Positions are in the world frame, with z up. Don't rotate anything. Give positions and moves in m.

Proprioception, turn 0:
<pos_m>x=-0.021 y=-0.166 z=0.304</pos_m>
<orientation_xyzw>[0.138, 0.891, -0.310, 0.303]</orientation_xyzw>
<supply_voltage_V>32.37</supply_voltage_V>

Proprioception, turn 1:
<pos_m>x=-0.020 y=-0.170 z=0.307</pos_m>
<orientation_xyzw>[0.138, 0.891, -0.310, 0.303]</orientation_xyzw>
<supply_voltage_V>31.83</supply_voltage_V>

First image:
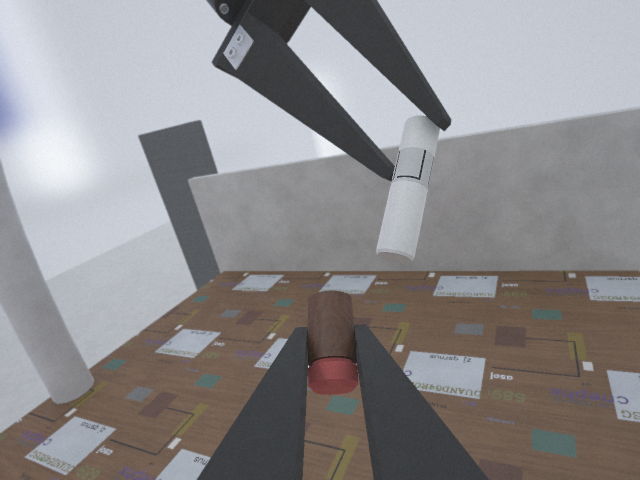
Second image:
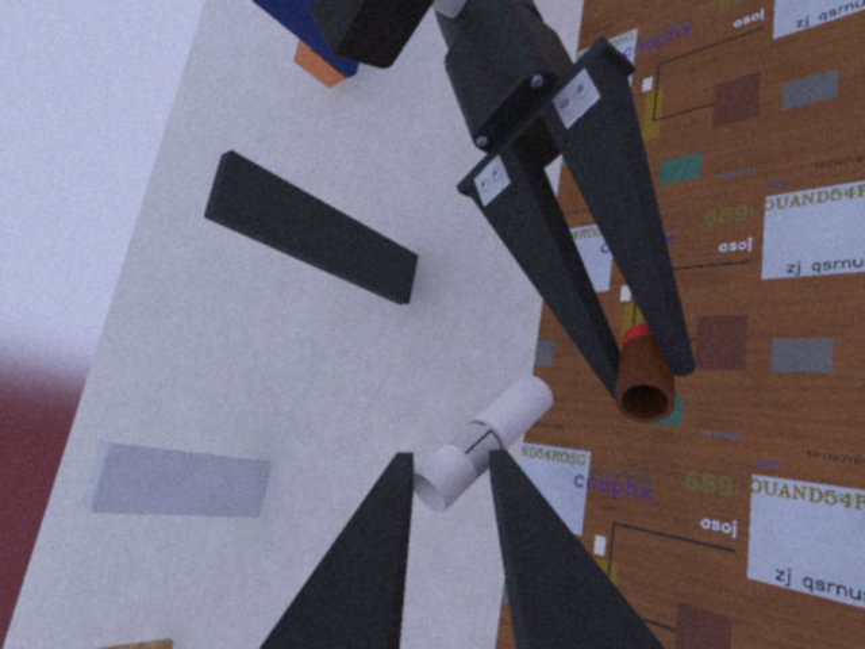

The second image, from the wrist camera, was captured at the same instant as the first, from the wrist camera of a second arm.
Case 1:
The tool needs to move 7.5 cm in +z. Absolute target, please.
x=-0.020 y=-0.170 z=0.382
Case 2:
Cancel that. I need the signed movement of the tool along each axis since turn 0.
x=0.001 y=-0.004 z=0.003
